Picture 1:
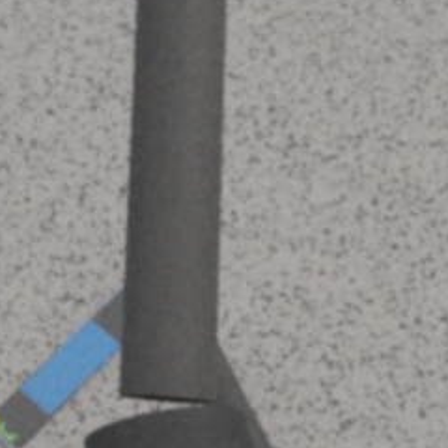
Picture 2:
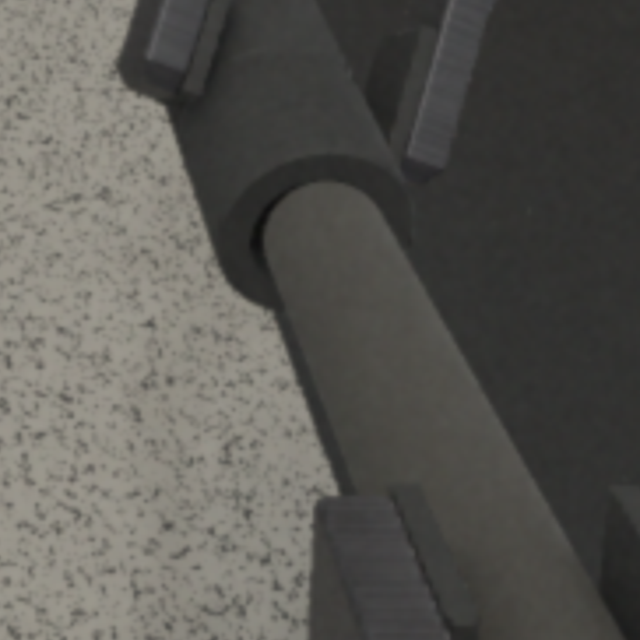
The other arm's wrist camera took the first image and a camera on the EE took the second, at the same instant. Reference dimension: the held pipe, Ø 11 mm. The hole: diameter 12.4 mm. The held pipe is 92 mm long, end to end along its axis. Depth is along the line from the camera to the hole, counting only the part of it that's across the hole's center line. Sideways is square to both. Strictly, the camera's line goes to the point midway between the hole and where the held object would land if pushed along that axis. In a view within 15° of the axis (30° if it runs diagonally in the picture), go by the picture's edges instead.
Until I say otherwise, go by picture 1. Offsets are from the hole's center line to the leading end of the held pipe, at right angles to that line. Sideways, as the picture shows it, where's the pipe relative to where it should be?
Too far right

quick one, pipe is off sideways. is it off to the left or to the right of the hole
to the right

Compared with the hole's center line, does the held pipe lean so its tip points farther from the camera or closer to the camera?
farther

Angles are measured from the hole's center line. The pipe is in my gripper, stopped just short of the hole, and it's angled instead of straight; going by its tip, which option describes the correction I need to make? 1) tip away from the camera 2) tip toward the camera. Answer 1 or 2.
2

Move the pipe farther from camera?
Yes

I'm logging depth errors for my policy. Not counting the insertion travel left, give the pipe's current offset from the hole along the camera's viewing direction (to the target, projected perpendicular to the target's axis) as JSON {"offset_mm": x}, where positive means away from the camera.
{"offset_mm": -1.3}
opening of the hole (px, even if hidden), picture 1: (162, 427)
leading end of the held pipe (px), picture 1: (166, 399)
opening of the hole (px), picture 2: (316, 235)
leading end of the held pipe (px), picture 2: (325, 239)
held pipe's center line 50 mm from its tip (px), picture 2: (453, 509)
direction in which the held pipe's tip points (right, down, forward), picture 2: [-0.01, -0.21, 0.98]
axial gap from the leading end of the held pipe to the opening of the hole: 2.9 mm
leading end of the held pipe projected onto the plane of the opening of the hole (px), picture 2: (317, 220)
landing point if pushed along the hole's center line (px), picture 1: (171, 423)
